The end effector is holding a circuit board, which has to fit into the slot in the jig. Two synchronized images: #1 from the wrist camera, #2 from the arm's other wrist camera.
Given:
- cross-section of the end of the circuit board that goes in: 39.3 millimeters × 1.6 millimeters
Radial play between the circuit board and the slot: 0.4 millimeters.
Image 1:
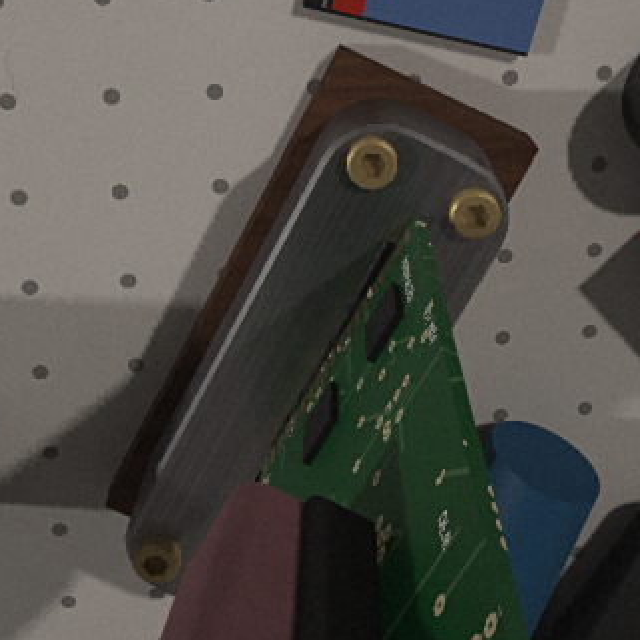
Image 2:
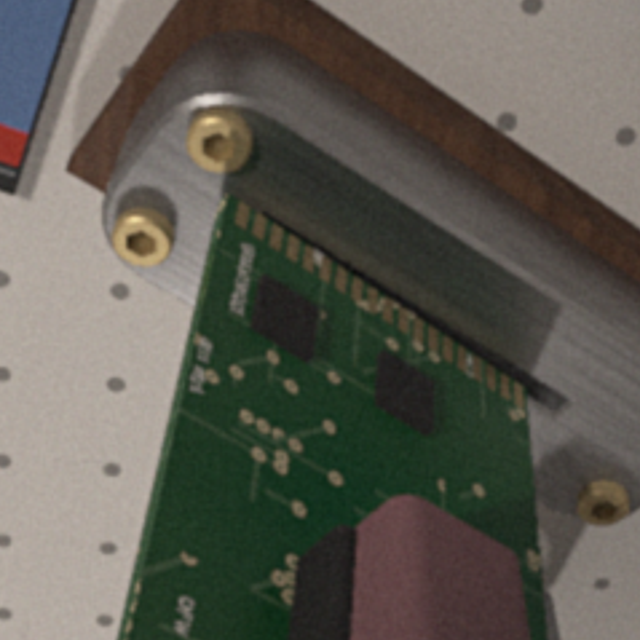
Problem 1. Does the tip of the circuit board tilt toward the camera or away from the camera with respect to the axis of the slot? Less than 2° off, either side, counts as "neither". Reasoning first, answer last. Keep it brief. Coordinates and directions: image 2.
Tip at x=381, y=299
20 mm back along its center line: x=374, y=435
If it were straight, that would be at x=374, y=435
The difference has a component of 0.0 px toward the camera
At about 7.99 px/mm, that's 0.0 / 7.99 = 0.0 mm
Its back end leans asin(0.0 / 20) = 0° that way
Answer: neither
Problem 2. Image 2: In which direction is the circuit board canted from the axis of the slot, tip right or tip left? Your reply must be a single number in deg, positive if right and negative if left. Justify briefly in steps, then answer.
Tip at x=381, y=299
20 mm back along its center line: x=374, y=435
If it were straight, that would be at x=374, y=435
The difference has a component of 0.0 px left
At about 11.02 px/mm, that's 0.0 / 11.02 = 0.0 mm
Its back end leans asin(0.0 / 20) = 0° that way
Answer: 0
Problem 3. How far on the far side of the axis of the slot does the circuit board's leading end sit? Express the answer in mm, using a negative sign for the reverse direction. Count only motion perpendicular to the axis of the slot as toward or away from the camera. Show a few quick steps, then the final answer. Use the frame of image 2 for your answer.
Image 2: tip at x=381, y=299, slot at x=419, y=321
Image 1: tip at x=341, y=347, slot at x=323, y=378
Let g be the gap along the axis, d the offset away from image 2's camera, and s the offset to the right in image 2
s ≈ -4.0 mm
In image 2 it looks -2.2 mm out along the axis: 0.63 g + 0.78 d + 0.02 s = -2.2
In image 1 it looks 2.1 mm across the axis (right is positive): -0.98 d + 0.19 s = 2.1
Solving: g = 0.2 mm, d = -2.9 mm
Answer: -2.9
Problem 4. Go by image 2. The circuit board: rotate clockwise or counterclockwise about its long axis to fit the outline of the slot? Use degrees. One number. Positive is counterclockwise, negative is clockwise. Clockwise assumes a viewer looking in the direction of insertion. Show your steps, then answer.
Across its tip, its midline runs from x=224, y=197 to x=520, y=391
Matched to the slot, that would run from x=220, y=202 to x=525, y=387
So it's rolled about 2° clockwise
Answer: 2
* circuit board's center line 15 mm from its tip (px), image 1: x=341, y=418
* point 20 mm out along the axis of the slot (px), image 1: x=320, y=483
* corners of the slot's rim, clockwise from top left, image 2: x=265, y=216, x=570, y=402, x=555, y=415, x=251, y=232
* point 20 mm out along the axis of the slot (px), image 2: x=417, y=457
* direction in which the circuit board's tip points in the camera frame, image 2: [0.00, -0.61, 0.79]
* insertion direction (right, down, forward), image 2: [0.00, -0.61, 0.79]
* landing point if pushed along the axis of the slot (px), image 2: x=381, y=299
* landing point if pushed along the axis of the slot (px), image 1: x=341, y=346
